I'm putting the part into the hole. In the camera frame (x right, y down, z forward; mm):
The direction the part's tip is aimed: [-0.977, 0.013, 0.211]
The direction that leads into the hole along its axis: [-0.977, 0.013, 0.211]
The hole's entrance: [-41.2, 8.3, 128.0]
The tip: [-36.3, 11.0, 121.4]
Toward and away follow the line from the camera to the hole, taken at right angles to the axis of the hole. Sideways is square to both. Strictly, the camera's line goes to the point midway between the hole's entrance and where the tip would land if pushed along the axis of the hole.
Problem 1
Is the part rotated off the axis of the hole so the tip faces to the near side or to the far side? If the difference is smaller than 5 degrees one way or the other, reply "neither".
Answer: neither

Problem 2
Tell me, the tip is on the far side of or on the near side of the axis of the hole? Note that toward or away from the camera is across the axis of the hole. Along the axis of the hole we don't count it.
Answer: near side

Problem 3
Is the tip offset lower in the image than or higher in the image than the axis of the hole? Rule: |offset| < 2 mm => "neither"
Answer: lower
